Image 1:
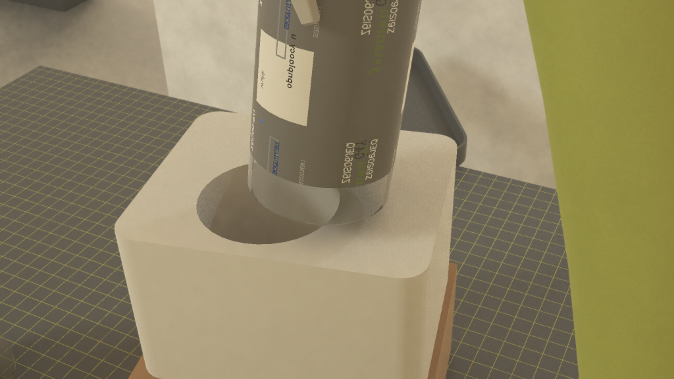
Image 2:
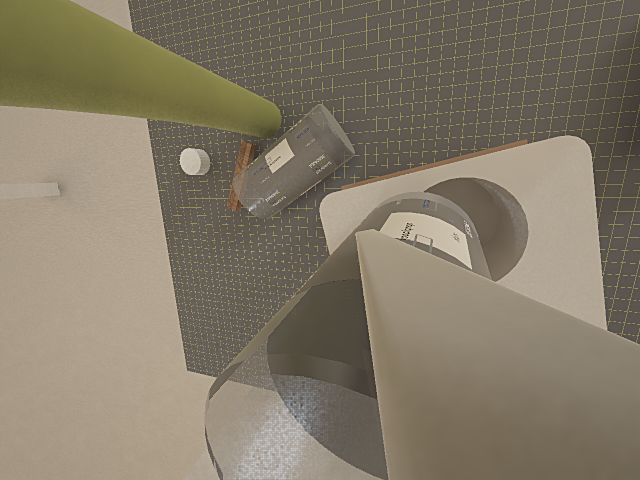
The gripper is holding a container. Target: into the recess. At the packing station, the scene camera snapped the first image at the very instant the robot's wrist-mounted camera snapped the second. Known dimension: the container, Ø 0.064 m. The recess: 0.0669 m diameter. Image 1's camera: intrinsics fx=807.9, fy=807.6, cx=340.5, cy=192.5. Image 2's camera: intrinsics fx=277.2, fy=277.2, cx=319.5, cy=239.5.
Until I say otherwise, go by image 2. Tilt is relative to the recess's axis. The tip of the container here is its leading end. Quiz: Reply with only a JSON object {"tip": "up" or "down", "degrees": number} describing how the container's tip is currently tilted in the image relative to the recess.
{"tip": "up", "degrees": 7.0}
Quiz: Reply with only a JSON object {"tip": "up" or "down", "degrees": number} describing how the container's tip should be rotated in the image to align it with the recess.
{"tip": "down", "degrees": 7.0}
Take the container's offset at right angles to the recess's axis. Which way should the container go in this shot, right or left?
It should go right.
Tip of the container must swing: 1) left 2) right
1
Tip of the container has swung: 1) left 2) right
2
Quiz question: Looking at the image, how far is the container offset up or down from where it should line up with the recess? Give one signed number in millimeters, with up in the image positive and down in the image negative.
-5 mm
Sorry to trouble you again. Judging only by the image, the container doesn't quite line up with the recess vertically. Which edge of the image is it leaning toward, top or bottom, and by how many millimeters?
Bottom, 5 mm
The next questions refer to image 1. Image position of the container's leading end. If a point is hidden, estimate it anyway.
(318, 188)
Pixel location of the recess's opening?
(268, 199)
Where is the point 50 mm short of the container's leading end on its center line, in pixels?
(329, 87)
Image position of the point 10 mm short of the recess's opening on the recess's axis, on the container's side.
(266, 181)
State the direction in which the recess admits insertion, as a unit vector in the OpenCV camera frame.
[0.02, 0.82, 0.57]
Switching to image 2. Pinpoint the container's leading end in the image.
(414, 246)
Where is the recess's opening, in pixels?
(459, 236)
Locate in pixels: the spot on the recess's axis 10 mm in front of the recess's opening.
(462, 240)
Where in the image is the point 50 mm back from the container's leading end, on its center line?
(403, 288)
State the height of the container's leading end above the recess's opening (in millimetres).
11 mm
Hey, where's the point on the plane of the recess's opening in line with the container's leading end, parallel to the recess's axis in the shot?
(414, 242)
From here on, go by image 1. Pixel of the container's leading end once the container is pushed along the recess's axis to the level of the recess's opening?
(319, 207)
